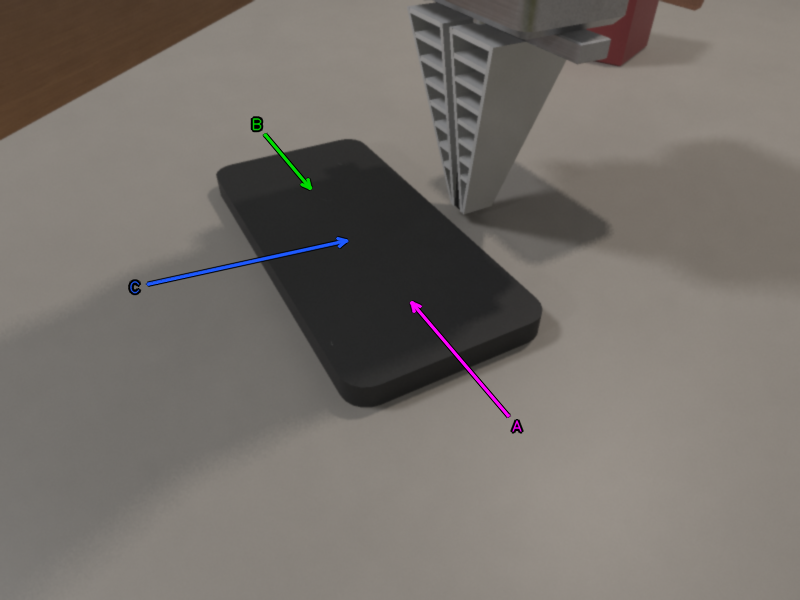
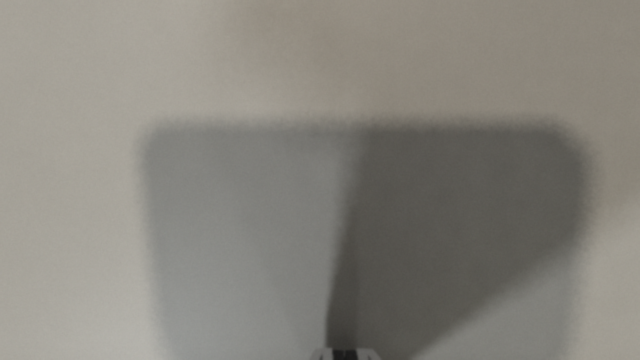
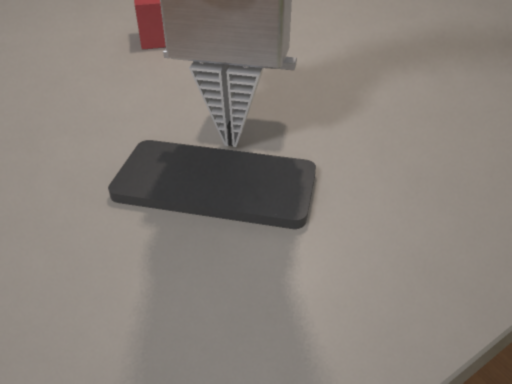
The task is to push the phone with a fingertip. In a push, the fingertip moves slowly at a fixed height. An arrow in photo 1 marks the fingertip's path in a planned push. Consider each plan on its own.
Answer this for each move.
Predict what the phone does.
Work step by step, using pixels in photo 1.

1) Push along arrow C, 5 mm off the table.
Center of mass: [354, 239]
Path: [148, 284] to [346, 240]
The line of the push goes through the center of mass.
That leaves almost no lever to turn it.
Answer: It slides along with almost no turn.

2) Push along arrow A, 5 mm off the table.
Center of mass: [354, 239]
Path: [508, 415] to [412, 302]
Looking along the push, its line passes 1 mm right of the center of mass.
That leaves almost no lever to turn it.
Answer: It slides along with almost no turn.
